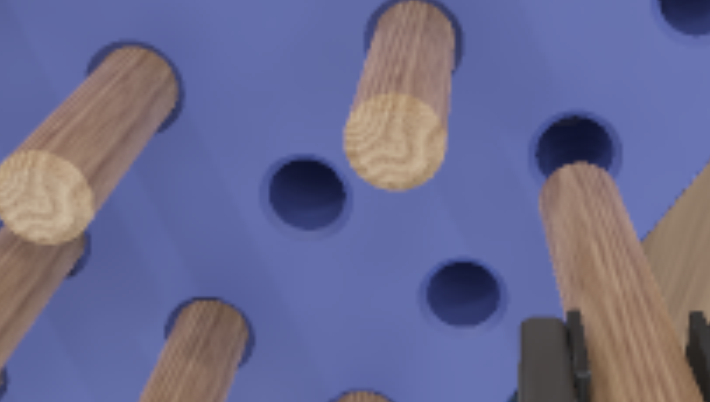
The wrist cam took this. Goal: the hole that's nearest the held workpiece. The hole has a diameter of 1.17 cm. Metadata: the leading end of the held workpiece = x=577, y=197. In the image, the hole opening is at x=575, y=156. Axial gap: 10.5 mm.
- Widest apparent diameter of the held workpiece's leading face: 59 px
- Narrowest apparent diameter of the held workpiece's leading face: 54 px
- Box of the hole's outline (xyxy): [536, 119, 614, 193]
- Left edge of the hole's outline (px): x=536, y=164
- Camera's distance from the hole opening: 18.9 cm
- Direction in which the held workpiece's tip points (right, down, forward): [-0.06, -0.46, 0.88]
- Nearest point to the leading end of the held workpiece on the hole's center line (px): x=580, y=181
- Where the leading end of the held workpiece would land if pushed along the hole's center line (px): x=572, y=171
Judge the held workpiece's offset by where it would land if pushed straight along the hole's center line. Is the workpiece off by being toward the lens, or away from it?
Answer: Away from the lens, 2 mm.
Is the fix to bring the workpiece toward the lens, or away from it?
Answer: Toward the lens, 2 mm.
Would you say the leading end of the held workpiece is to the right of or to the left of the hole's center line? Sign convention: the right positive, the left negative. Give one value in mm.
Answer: -1
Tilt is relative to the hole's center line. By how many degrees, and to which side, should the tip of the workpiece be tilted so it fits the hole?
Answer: 3° to the right
